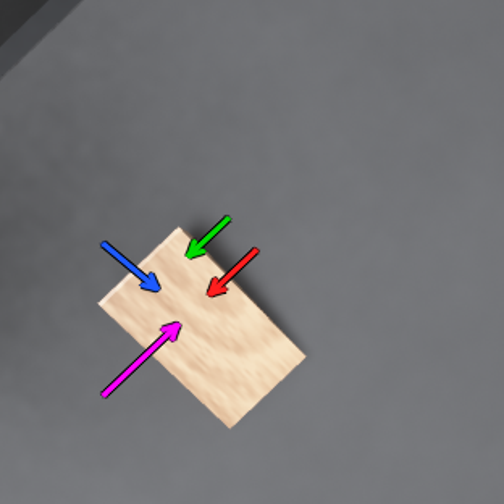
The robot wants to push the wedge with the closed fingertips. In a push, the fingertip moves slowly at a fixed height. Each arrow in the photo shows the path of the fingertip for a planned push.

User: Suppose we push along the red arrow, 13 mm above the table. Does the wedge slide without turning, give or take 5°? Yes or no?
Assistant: Yes
